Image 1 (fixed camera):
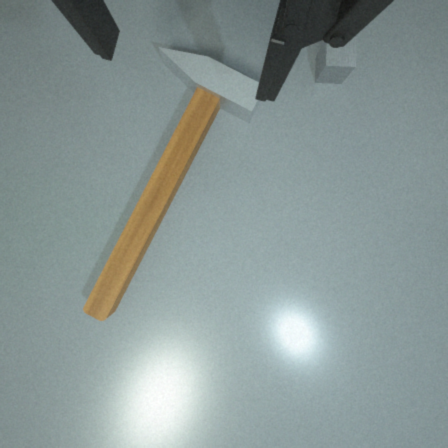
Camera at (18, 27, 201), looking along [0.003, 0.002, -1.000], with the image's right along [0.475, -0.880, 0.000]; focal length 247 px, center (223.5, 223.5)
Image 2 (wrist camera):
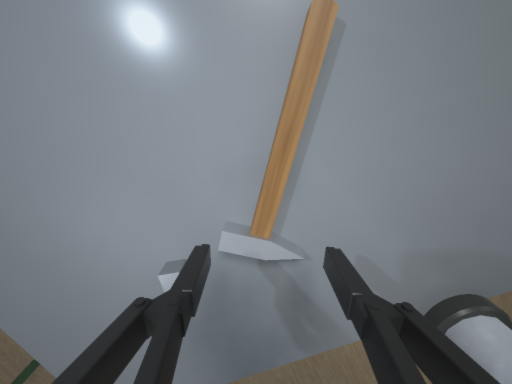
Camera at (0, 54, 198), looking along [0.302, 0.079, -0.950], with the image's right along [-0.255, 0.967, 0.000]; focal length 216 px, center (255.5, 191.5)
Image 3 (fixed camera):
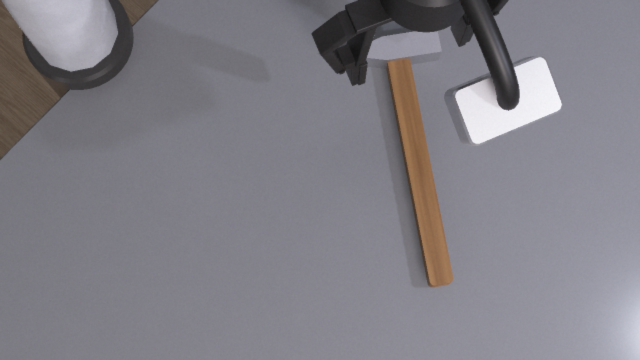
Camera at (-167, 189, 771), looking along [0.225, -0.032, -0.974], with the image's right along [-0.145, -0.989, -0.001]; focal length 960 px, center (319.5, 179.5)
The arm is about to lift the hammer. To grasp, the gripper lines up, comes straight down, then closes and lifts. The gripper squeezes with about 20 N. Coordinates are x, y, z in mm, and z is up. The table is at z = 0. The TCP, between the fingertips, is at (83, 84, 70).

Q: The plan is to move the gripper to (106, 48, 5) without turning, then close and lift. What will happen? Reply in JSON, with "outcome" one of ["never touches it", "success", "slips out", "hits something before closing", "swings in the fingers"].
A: {"outcome": "hits something before closing"}

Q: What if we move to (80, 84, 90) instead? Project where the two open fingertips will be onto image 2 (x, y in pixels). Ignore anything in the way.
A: (205, 270) and (335, 273)

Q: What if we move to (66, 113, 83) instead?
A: (257, 253) and (383, 255)
